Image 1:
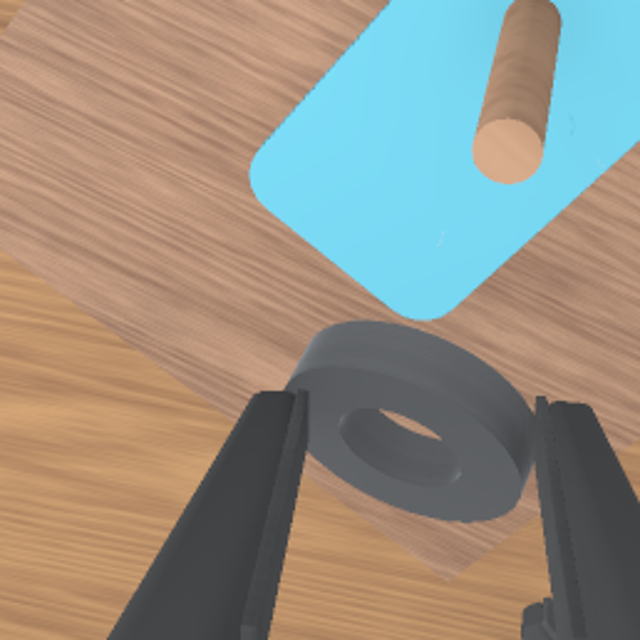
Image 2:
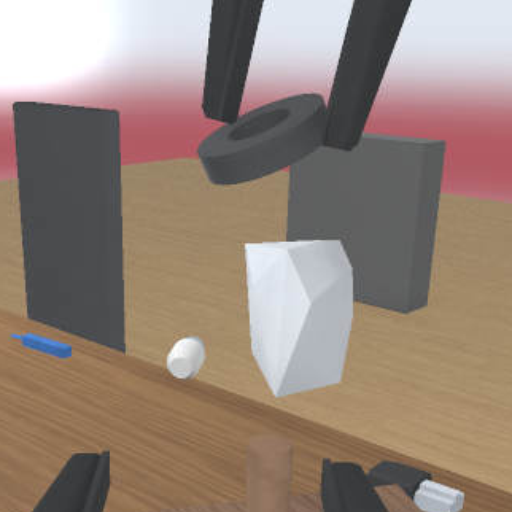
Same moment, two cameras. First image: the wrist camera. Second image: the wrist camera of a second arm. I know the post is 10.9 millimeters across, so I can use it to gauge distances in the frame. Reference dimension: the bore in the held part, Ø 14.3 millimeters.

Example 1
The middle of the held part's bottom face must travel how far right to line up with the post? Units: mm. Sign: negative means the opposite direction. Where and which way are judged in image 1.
+4.1

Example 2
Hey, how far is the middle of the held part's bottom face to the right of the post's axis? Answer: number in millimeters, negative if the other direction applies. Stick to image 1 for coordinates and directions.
-4.1

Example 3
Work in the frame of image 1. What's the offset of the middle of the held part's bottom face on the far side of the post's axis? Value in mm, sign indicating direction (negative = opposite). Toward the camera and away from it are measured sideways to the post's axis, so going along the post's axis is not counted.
-0.3

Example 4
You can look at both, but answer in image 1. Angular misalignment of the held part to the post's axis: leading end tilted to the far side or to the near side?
near side

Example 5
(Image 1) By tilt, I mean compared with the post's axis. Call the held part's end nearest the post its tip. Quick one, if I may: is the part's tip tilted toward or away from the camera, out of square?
Toward

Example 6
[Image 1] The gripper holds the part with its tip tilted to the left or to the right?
The tip is tilted to the right.

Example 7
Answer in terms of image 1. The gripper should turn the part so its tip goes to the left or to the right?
So the tip goes to the left.
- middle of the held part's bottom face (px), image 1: (421, 401)
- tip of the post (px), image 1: (507, 151)
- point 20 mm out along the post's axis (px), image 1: (495, 213)
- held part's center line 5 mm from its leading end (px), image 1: (404, 437)
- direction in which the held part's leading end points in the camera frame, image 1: [0.38, -0.76, 0.53]
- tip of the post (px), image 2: (270, 443)
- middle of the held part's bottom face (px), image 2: (270, 153)
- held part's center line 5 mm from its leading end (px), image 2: (261, 131)
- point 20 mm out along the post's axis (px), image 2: (274, 365)
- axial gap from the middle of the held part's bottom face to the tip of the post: 66.8 mm
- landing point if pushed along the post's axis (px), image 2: (258, 438)
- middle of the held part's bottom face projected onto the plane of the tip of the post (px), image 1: (481, 144)

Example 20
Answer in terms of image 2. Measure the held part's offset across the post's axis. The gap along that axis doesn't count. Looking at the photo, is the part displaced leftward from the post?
Yes

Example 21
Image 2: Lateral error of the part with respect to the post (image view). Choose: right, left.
Left
